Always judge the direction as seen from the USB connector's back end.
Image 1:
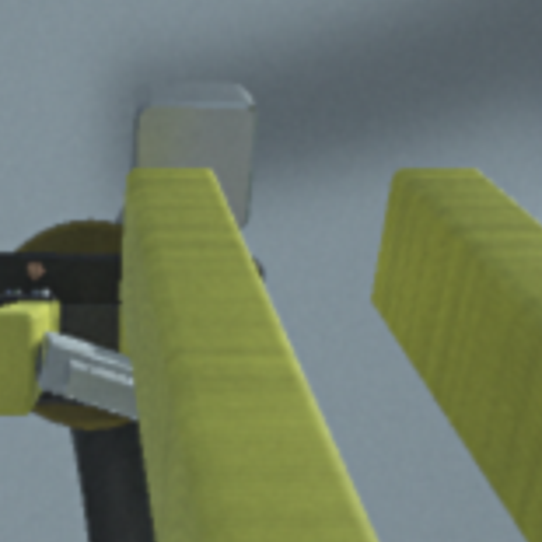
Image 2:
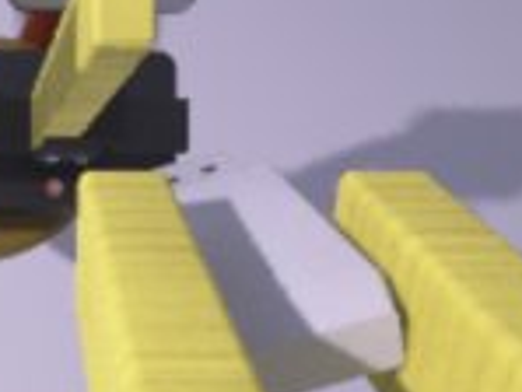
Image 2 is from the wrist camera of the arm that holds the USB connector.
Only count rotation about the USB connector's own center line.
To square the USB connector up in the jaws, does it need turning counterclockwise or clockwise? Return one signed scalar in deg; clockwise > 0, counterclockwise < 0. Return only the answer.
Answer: 17

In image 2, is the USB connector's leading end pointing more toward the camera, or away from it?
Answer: Away

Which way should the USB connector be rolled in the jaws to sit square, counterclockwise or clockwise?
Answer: Clockwise
